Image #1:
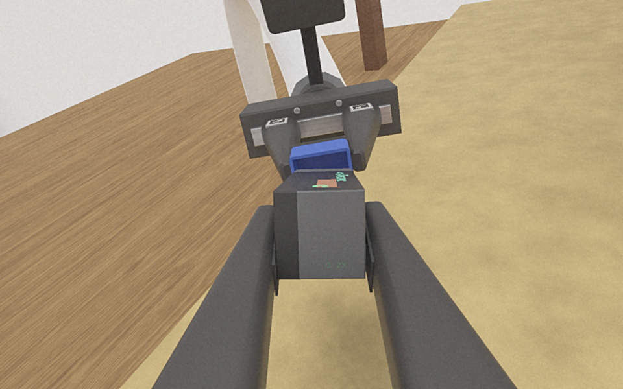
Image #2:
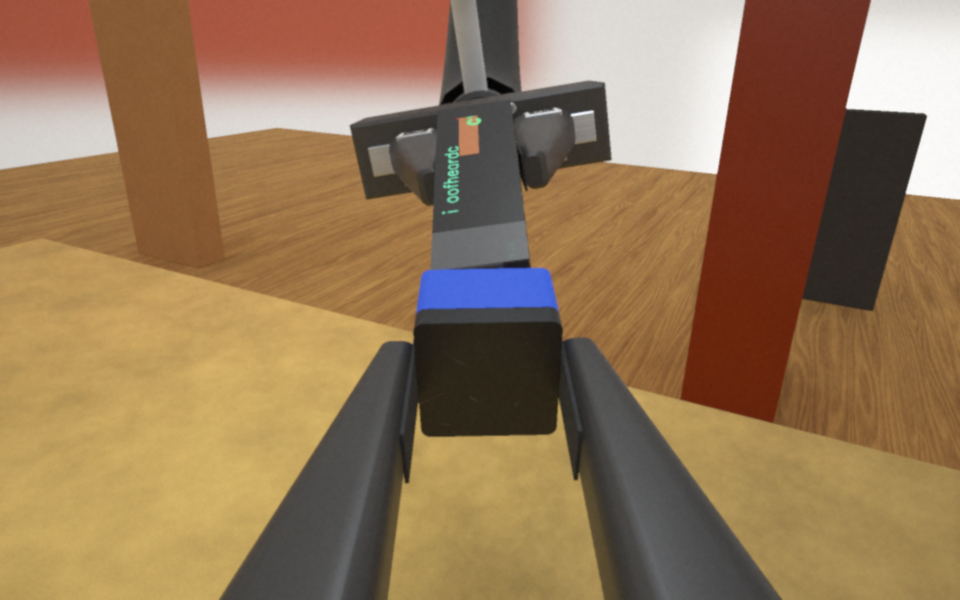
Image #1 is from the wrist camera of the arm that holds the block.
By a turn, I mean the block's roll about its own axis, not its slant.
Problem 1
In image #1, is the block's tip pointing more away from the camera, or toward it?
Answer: Away

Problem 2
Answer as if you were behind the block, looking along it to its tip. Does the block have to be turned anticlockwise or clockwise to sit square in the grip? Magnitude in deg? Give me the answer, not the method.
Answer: Anticlockwise, 0.6 degrees
